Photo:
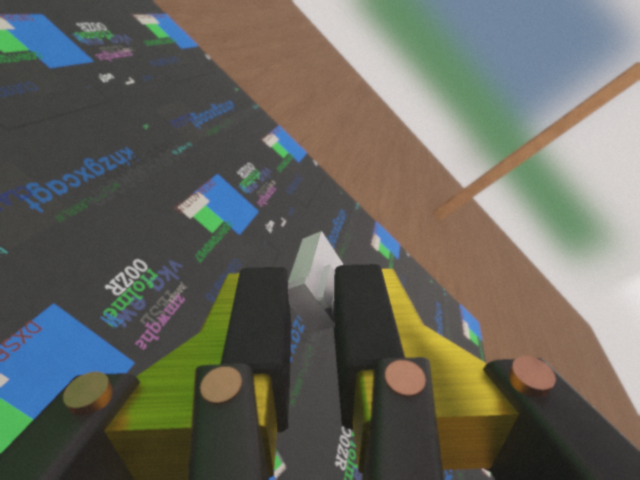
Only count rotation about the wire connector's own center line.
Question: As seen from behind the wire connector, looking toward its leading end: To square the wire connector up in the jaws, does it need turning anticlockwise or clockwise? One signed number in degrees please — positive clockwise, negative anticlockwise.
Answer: 30
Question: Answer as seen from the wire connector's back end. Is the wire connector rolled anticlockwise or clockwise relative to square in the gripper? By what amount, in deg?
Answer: anticlockwise, 30 deg
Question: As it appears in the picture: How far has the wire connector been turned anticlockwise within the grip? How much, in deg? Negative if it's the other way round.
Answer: 30
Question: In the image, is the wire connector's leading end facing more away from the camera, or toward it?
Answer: away
